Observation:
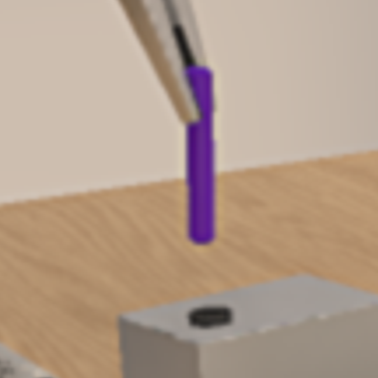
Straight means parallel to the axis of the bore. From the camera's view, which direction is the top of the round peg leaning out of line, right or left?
Right

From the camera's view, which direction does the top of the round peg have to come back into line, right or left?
Left

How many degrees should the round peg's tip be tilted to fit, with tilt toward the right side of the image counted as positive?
3°
